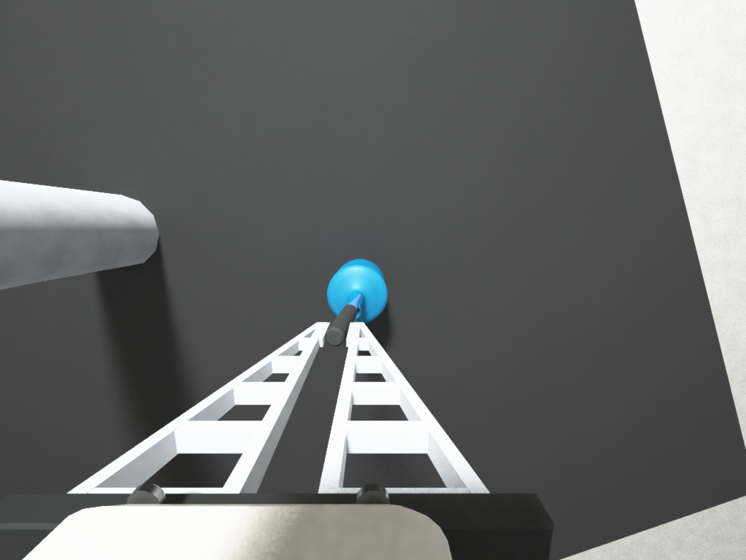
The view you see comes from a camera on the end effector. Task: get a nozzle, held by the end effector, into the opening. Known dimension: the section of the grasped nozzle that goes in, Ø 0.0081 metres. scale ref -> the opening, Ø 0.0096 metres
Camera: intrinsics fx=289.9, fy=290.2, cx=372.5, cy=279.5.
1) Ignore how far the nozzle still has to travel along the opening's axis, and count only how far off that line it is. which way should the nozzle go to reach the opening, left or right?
left

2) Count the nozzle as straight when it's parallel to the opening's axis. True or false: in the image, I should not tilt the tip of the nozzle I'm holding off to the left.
False

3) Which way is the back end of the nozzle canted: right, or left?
It's canted left.

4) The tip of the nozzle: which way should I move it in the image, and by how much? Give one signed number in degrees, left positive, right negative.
5°

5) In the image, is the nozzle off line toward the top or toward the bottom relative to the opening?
Toward the top

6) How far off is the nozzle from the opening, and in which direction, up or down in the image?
13 mm up
